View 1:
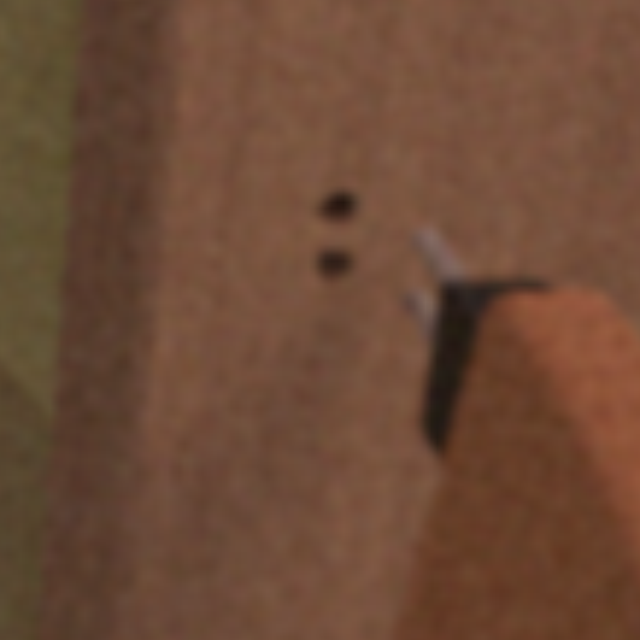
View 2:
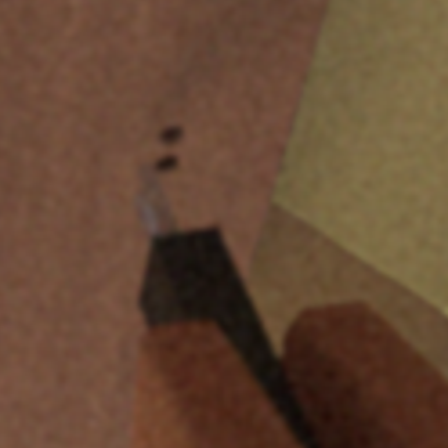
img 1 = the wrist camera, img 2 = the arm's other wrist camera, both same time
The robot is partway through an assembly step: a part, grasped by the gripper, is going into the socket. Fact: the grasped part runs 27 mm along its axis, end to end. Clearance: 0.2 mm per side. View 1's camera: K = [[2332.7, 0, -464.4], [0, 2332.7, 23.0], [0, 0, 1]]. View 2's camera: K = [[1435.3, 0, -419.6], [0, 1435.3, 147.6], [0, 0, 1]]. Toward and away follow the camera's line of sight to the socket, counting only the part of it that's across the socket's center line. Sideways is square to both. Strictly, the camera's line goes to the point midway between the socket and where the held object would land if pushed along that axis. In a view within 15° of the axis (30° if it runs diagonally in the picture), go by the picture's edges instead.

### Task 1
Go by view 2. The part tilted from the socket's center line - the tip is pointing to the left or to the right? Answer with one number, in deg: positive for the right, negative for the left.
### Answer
0

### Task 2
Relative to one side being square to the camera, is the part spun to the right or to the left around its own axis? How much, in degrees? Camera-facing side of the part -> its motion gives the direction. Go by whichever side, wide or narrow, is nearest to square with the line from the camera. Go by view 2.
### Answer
right, 20°
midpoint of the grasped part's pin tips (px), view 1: [418, 270]
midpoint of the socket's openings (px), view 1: [336, 238]
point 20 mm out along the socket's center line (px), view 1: [547, 550]
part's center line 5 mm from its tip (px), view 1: [468, 339]
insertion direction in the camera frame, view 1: [-0.01, -0.39, 0.92]
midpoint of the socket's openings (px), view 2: [170, 150]
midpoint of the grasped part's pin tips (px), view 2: [142, 183]
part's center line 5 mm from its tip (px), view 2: [170, 251]
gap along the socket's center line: 2 mm
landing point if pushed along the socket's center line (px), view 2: [129, 154]
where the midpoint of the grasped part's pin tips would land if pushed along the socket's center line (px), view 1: [397, 241]

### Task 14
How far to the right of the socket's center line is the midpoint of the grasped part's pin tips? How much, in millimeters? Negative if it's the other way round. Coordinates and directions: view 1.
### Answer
2

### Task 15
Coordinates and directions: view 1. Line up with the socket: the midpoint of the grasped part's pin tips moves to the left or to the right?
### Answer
left
